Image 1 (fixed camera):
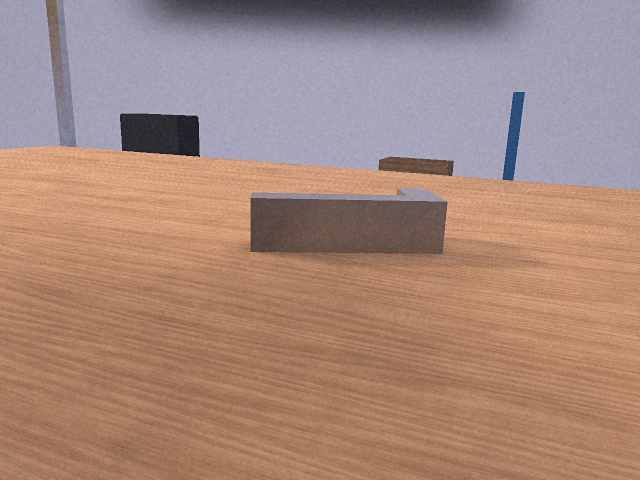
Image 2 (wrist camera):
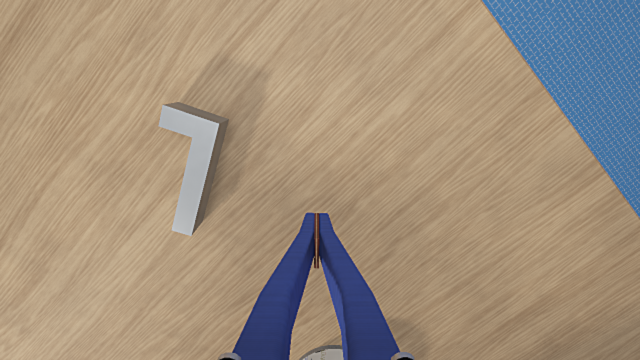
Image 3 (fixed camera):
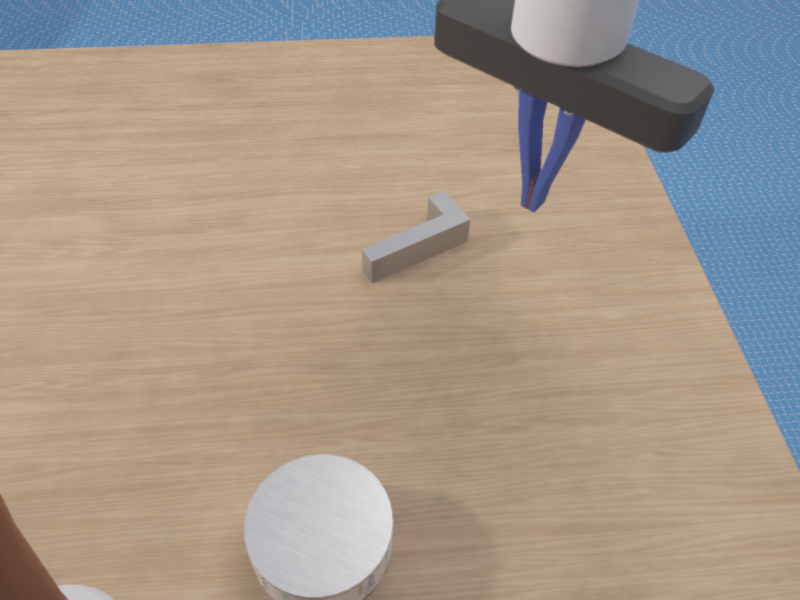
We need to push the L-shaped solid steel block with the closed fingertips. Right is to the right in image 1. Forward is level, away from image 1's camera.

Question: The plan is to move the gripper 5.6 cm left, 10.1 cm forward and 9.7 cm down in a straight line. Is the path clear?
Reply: No.
